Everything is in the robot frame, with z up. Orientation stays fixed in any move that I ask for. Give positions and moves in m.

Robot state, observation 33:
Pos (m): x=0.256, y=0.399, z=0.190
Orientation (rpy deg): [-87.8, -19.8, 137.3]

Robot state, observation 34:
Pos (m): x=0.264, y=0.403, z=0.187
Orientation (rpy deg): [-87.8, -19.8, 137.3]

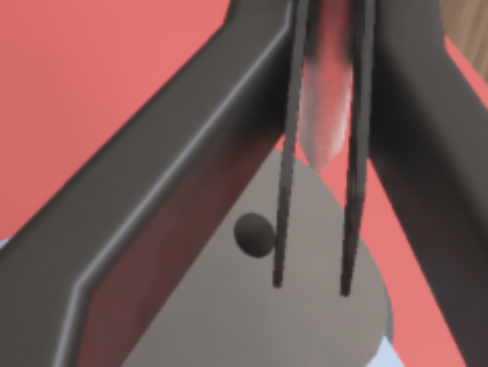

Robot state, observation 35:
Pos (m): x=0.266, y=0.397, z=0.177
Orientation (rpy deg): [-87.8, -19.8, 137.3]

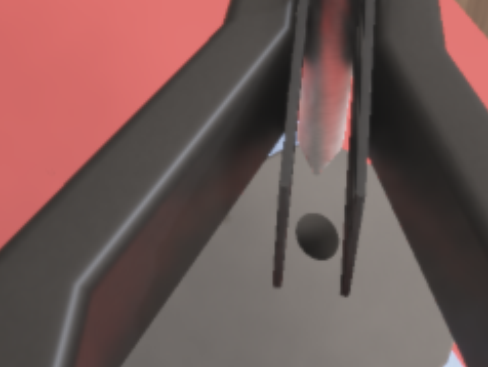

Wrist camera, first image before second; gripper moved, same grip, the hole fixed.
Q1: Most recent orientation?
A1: [-87.8, -19.8, 137.3]
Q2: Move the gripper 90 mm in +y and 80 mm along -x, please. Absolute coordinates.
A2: x=0.186, y=0.487, z=0.177
